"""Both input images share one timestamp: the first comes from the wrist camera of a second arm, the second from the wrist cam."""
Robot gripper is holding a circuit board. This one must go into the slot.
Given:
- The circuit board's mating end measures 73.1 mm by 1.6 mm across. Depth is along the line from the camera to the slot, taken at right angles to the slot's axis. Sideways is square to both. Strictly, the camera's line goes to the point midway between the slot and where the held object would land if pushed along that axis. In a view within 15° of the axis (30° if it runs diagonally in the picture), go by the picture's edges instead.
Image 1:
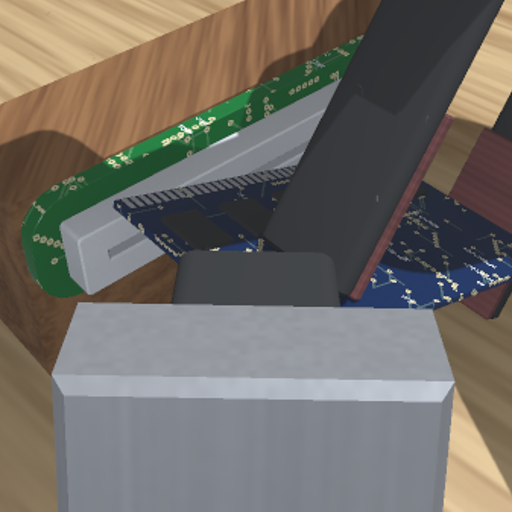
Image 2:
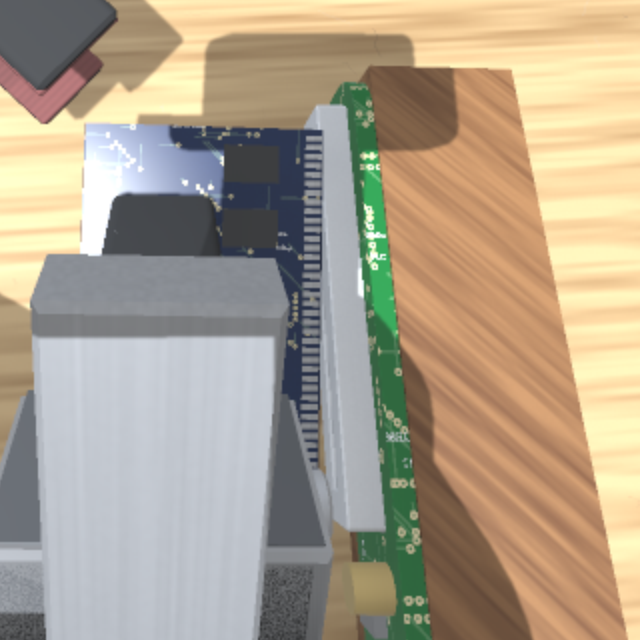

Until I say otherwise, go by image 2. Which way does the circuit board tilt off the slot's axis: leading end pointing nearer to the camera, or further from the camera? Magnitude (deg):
0°

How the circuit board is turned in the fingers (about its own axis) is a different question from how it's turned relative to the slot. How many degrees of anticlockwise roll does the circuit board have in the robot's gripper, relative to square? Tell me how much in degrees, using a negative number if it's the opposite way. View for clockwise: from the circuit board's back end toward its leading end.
21

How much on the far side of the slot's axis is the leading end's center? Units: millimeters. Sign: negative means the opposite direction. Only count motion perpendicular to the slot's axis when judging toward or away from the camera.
-0.2

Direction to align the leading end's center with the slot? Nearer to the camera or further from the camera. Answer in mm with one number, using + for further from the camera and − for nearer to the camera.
0.2

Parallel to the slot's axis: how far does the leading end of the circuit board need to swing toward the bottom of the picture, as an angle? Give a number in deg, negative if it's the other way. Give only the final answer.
0

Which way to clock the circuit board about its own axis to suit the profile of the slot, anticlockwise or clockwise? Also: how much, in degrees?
18° anticlockwise

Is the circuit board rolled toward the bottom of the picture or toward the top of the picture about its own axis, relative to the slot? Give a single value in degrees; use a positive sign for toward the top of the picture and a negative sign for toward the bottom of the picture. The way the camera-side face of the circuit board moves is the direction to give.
-18

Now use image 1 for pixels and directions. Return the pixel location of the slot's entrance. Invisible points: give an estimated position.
[255, 175]

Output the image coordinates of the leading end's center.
[257, 175]

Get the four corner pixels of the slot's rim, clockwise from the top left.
[114, 248], [373, 106], [373, 114], [115, 257]

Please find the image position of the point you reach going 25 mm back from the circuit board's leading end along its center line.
[336, 231]

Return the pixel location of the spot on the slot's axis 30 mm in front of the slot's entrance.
[353, 242]

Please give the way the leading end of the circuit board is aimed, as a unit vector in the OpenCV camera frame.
[-0.65, -0.39, 0.65]

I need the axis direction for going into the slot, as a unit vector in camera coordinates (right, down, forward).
[-0.65, -0.39, 0.65]

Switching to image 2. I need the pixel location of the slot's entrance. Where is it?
[321, 296]

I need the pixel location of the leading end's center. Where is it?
[320, 296]

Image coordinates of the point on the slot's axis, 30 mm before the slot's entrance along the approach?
[185, 294]

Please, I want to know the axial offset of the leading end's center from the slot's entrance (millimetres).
0.4

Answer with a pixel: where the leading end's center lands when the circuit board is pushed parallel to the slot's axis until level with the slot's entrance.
[322, 296]

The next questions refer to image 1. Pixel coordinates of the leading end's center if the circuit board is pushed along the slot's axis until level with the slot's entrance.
[255, 174]
